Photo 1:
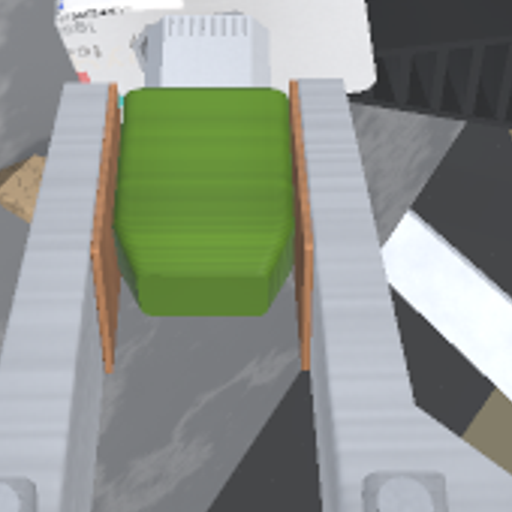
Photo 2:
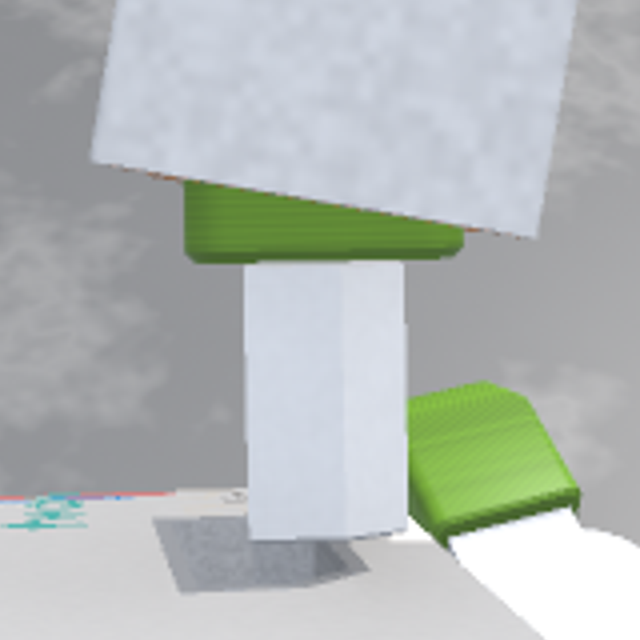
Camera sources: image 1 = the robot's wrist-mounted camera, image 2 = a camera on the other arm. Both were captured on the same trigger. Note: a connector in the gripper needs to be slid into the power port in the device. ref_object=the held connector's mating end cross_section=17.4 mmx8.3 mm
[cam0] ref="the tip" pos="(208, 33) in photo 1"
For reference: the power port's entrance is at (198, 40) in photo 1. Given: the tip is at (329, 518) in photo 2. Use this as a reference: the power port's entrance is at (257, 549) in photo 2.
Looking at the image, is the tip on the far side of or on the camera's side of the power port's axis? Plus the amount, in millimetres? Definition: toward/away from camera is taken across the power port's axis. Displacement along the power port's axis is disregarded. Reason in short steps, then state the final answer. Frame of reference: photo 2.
Photo 2: tip at (329, 518), power port at (257, 549)
Photo 1: tip at (208, 33), power port at (198, 40)
Let g be the gap along the axis, d the offset away from photo 2's camera, and s the offset to the right in photo 2
s ≈ 4.1 mm
In photo 2 it looks 1.7 mm out along the axis: 0.98 g + 0.21 d = 1.7
In photo 1 it looks 1.4 mm across the axis (right is positive): -1.0 d - 0.03 s = 1.4
Solving: g = 2.1 mm, d = -1.5 mm
=> 1.5 mm to the camera's side

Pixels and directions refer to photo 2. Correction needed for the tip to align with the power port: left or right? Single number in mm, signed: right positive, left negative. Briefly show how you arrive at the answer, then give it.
Tip at (329, 518), power port at (257, 549)
Gap along the axis ≈ 2.1 mm
Pushed straight in, it lands at (330, 554)
Its miss has a component of 72.8 px right
Scale that way ≈ 17.61 px/mm
Offset = 72.8 / 17.61 = 4.1 mm
=> -4.1

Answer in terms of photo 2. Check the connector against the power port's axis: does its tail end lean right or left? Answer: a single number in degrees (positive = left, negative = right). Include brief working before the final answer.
Tip at (329, 518)
10 mm back along its center line: (326, 340)
If it were straight, that would be at (328, 341)
The difference has a component of 1.7 px left
At about 17.96 px/mm, that's 1.7 / 17.96 = 0.1 mm
Its tail end leans asin(0.1 / 10) = 1° that way, so its tip points right
=> +1

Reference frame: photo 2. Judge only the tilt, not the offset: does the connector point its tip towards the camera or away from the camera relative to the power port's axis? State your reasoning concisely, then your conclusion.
Tip at (329, 518)
10 mm back along its center line: (326, 340)
If it were straight, that would be at (328, 341)
The difference has a component of 0.9 px away from the camera
At about 1.83 px/mm, that's 0.9 / 1.83 = 0.5 mm
Its tail end leans asin(0.5 / 10) = 3° that way, so its tip points towards the camera
=> towards

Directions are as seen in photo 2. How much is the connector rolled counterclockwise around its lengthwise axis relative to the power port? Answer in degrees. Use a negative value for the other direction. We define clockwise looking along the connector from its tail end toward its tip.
-10
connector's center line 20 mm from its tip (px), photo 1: (206, 153)
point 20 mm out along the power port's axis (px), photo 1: (202, 157)
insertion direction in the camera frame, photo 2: [0.01, 1.00, 0.06]
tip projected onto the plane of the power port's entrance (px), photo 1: (208, 21)

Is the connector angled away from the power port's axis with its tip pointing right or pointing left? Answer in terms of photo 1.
right
